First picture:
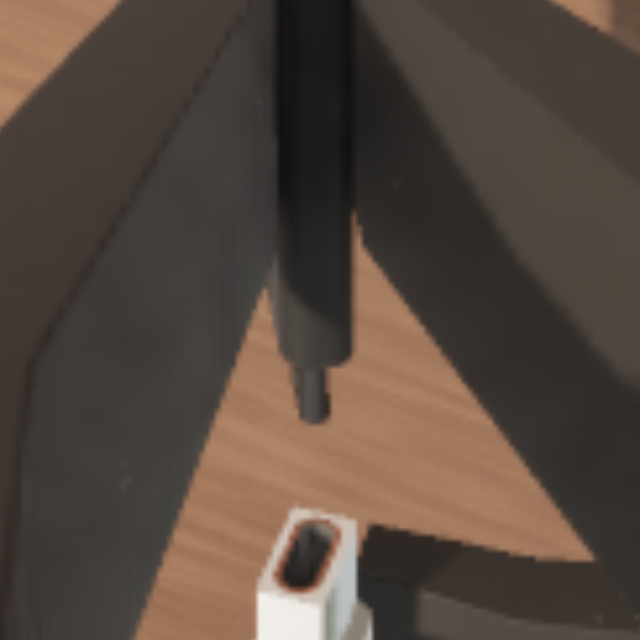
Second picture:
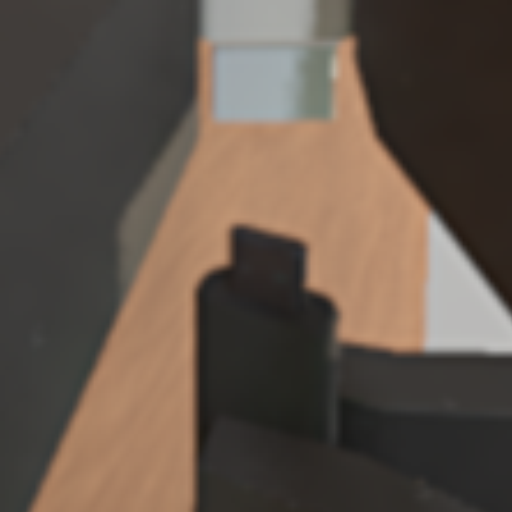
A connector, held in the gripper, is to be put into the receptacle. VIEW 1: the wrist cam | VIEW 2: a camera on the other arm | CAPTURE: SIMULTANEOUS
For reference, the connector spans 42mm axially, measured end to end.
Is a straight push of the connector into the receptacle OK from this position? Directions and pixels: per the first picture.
No. Twist the connector 23 degrees clockwise, as seen from its back end. Then guide it straight in.
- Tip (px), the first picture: (309, 397)
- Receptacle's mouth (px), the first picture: (307, 555)
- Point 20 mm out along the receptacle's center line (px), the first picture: (310, 345)
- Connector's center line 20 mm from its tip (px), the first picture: (307, 178)
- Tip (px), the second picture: (268, 237)
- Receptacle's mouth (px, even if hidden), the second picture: (271, 103)
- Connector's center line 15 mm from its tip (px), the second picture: (265, 362)
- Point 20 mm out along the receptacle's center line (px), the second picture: (267, 279)
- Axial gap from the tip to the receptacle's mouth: 0.0151 m
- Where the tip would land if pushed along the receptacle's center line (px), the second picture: (271, 103)
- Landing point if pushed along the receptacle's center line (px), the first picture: (308, 555)
